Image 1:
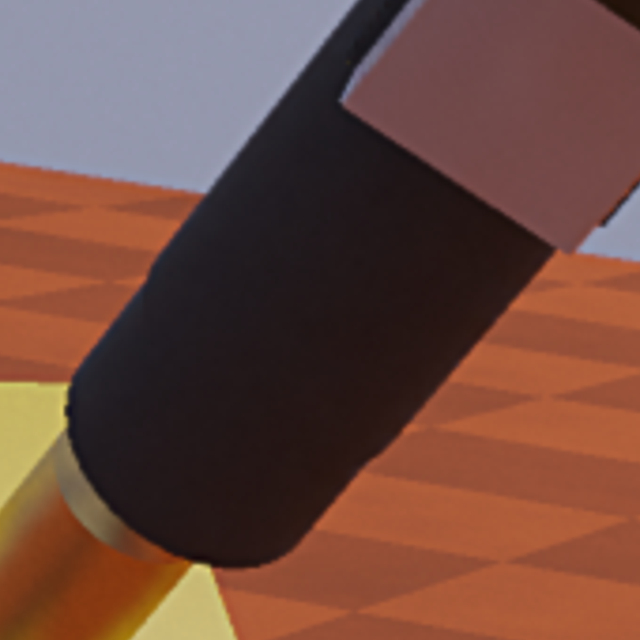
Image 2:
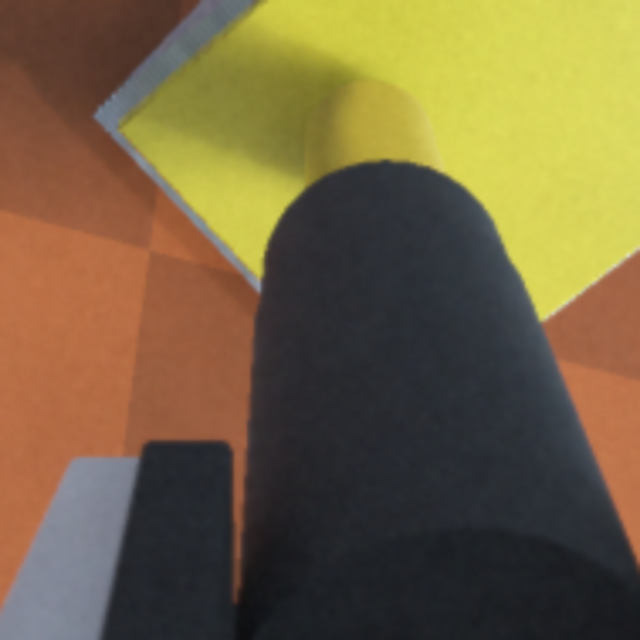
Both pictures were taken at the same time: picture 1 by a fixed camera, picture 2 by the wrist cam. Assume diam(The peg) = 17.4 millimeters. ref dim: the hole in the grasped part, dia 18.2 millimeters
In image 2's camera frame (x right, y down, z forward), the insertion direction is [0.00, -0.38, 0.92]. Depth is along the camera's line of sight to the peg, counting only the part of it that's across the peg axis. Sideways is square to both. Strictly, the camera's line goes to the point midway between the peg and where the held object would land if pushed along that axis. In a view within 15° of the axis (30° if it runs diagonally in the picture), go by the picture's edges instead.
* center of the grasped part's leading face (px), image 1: (190, 453)
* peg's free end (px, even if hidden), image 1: (147, 474)
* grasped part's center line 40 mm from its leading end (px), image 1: (402, 193)
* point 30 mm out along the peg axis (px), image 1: (301, 285)
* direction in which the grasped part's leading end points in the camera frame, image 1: [-0.53, 0.58, 0.62]
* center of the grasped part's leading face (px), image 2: (383, 276)
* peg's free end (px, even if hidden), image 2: (383, 243)
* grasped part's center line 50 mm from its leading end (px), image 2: (422, 515)
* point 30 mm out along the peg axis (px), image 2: (399, 355)
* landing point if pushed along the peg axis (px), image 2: (381, 259)
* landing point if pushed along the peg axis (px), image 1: (163, 485)

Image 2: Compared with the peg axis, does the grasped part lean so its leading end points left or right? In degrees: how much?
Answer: 0°

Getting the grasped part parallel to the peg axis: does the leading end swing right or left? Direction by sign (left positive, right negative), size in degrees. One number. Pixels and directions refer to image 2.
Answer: 0

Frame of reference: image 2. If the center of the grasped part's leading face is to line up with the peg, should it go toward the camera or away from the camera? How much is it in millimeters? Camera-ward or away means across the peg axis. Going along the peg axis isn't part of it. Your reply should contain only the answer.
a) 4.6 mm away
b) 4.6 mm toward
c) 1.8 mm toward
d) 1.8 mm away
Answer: c

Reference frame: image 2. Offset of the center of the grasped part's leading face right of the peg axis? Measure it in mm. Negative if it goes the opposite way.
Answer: -0.5
